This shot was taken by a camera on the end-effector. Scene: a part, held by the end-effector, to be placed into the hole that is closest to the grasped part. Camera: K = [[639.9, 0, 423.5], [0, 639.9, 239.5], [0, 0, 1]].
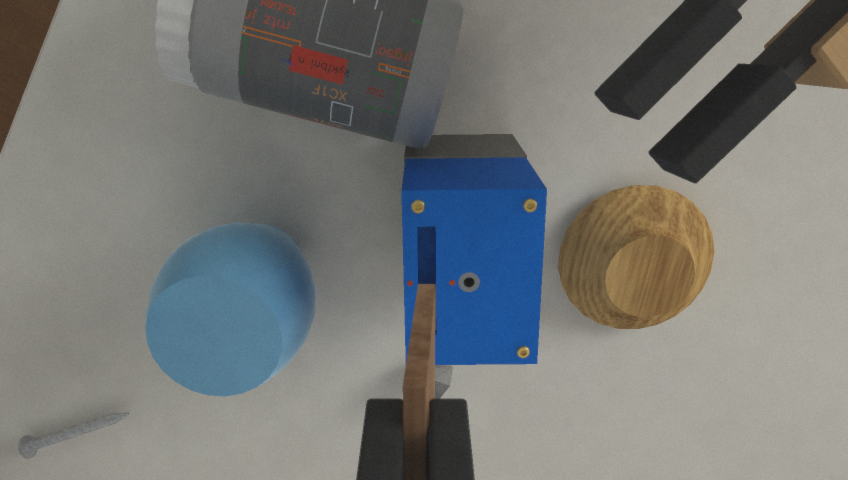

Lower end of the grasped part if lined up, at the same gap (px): (427, 341)
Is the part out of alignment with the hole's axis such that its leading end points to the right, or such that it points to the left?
Right
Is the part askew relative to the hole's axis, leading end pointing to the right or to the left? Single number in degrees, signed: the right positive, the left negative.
3
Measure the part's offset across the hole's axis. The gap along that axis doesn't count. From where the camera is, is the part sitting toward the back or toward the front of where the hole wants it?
back
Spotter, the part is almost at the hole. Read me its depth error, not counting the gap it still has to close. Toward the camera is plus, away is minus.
-1.8 mm
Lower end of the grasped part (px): (426, 346)
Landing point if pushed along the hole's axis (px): (426, 287)
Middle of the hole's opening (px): (427, 282)
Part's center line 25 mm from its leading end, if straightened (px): (427, 396)
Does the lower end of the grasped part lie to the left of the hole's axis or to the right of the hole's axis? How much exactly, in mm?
Left, 0.3 mm
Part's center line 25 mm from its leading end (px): (421, 396)
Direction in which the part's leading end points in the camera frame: [0.05, -0.35, 0.94]
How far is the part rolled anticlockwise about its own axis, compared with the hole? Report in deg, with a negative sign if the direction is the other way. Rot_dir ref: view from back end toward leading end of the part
-1
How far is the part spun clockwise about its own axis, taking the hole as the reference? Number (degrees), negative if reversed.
1
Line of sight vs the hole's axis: 24 deg
